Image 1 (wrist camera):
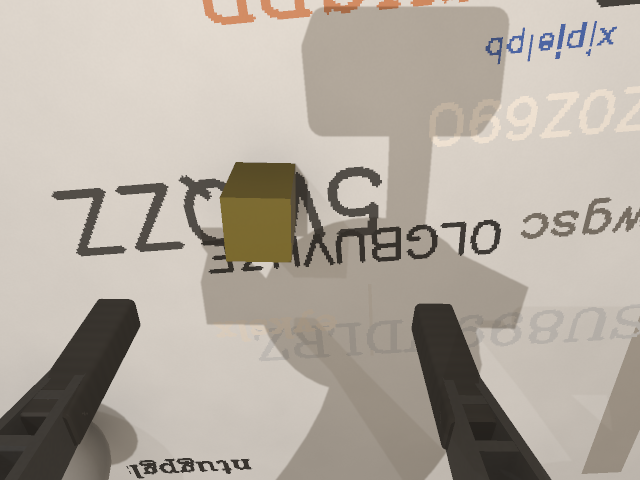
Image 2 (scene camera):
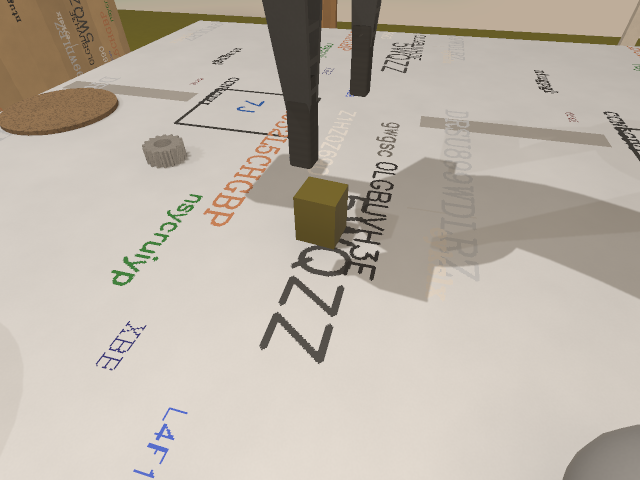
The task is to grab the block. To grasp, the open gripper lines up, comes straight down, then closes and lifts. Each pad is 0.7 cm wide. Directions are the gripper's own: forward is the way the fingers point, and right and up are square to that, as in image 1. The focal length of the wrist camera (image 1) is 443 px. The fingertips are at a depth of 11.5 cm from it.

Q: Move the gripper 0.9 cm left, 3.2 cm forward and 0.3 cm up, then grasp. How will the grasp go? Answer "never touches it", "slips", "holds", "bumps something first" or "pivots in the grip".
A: never touches it
